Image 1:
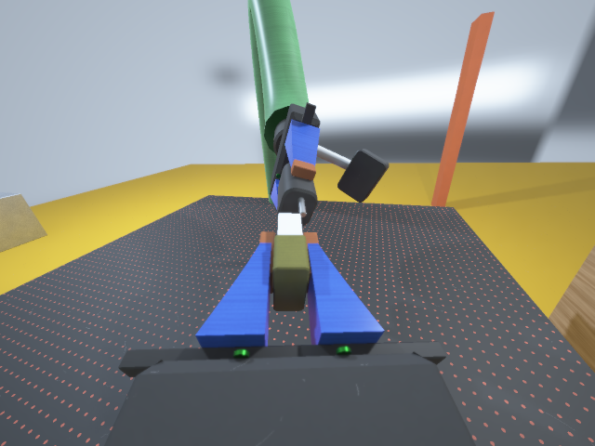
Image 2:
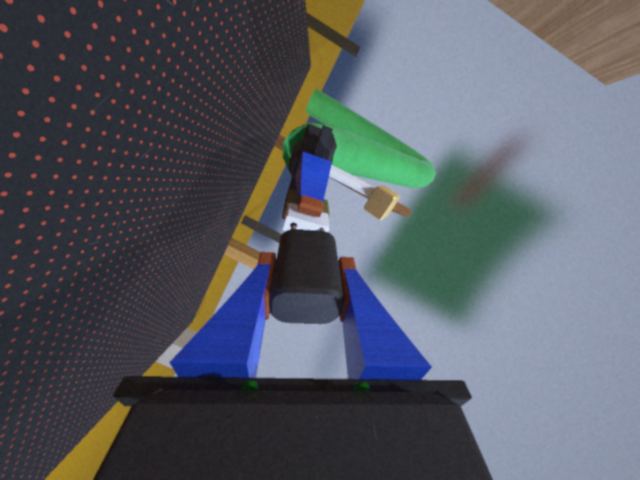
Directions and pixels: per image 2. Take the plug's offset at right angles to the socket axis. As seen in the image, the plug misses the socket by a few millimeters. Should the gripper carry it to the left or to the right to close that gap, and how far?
To the left, 1.1 mm
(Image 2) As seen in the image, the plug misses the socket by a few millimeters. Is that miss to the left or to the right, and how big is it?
To the right, 1.1 mm
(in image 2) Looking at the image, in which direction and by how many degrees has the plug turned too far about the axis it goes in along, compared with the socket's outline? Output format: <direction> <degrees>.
counterclockwise 14
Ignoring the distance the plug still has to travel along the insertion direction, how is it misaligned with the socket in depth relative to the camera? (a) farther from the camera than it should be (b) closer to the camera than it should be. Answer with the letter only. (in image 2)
b
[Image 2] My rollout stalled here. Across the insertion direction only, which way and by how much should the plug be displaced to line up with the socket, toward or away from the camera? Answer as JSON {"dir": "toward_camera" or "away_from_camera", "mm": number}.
{"dir": "away_from_camera", "mm": 6.8}
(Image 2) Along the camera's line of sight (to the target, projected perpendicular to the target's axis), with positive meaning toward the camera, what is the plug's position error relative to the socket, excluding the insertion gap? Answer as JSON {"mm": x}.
{"mm": 6.8}
